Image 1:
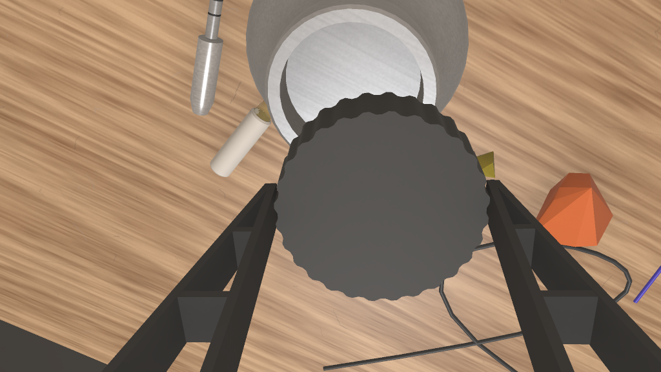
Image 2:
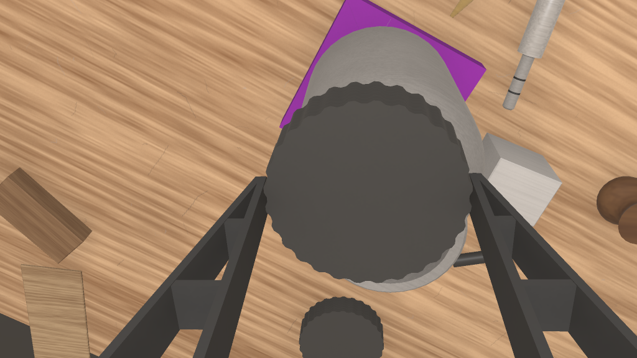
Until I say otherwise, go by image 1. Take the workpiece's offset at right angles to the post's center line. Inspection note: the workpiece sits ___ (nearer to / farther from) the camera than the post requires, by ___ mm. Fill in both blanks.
Farther from, 23.7 mm

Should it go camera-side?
Yes.

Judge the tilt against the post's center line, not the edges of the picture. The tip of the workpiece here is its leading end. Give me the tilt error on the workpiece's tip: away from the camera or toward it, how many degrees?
Away from the camera, 2°

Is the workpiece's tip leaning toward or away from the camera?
It's leaning away from the camera.

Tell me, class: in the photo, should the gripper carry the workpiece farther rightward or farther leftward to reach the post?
It should carry it farther leftward.

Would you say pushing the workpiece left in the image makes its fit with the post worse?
No
